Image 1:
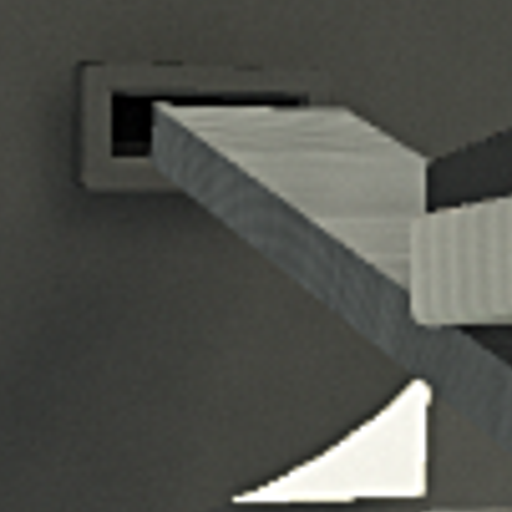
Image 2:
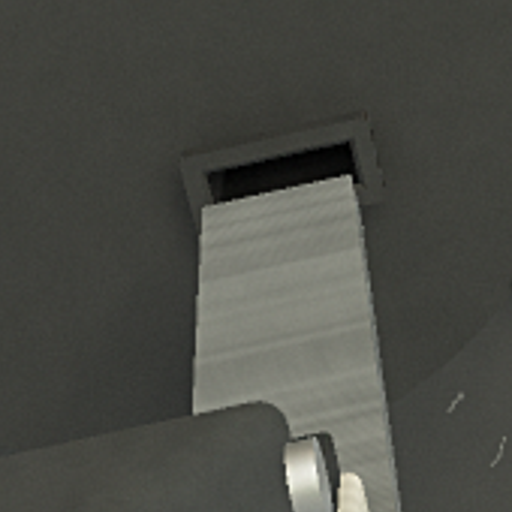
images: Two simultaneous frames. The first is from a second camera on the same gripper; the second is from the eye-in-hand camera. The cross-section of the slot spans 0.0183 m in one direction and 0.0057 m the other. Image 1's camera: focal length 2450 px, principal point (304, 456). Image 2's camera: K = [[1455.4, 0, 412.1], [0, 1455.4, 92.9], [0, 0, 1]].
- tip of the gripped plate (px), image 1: (247, 135)
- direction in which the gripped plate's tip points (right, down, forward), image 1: [-0.37, -0.36, 0.86]
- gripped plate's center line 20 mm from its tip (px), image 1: (333, 195)
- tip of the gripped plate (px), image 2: (281, 208)
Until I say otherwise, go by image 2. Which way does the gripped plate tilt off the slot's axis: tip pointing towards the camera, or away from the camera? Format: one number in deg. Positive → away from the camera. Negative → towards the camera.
-11
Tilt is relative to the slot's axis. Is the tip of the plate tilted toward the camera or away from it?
toward
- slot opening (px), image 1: (208, 128)
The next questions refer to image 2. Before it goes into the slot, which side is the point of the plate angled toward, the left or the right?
It's angled toward the left.
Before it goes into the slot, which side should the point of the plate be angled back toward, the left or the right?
It should be angled back toward the right.
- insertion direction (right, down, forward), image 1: [-0.38, -0.17, 0.91]
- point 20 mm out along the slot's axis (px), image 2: (278, 238)
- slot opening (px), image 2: (282, 180)
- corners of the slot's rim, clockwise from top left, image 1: (113, 94), (302, 99), (300, 161), (112, 158)
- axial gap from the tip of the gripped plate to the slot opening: 9.8 mm
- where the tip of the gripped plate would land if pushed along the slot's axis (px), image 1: (209, 130)
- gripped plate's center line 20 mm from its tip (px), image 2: (286, 305)
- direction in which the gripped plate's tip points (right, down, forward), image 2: [-0.10, -0.45, 0.89]
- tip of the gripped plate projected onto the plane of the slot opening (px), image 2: (283, 181)
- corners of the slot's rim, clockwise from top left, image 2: (205, 175), (349, 143), (359, 185), (216, 217)
